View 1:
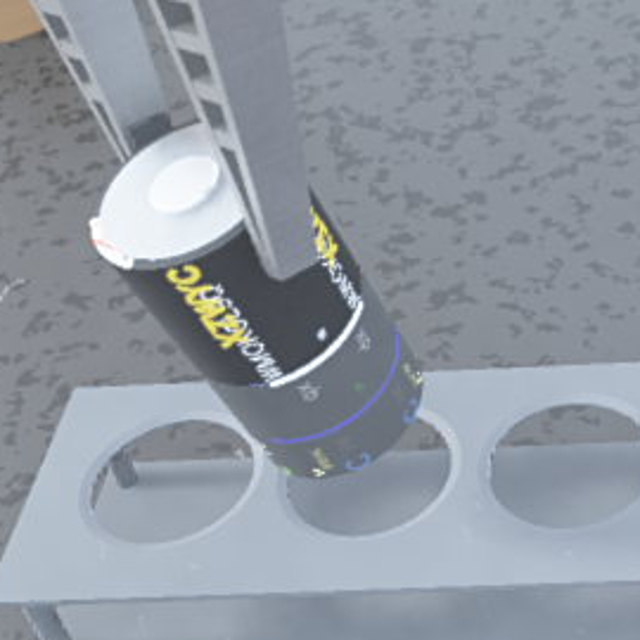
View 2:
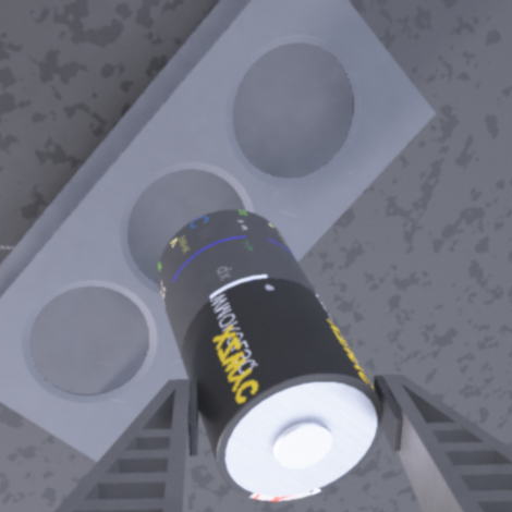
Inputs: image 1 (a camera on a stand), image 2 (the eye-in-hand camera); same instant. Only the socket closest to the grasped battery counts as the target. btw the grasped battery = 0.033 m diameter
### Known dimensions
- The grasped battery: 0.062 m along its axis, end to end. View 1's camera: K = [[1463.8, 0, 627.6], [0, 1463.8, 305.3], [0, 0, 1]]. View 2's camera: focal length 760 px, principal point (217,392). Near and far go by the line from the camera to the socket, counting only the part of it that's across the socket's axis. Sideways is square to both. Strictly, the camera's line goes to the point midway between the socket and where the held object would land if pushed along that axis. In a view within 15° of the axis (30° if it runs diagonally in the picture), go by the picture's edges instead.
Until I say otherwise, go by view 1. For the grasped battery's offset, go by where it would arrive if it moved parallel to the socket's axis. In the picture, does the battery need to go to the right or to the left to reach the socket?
It needs to go to the right.
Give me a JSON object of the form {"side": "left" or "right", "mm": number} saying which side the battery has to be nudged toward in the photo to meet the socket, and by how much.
{"side": "right", "mm": 1}
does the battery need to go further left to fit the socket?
no
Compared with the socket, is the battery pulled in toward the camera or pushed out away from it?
Pulled in
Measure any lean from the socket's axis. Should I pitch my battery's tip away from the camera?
No.
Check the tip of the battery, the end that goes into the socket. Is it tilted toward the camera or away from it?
Away from it
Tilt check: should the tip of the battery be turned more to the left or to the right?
left
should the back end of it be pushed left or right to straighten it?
right
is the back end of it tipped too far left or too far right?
left
